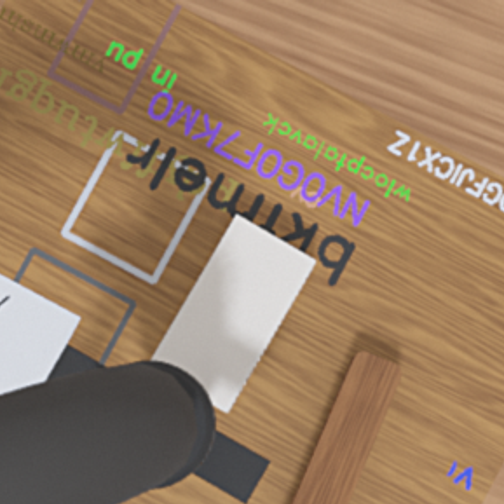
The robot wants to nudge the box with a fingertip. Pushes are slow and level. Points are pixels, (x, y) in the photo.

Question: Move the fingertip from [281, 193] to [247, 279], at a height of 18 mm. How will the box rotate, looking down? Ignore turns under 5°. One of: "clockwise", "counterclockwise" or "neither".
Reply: neither
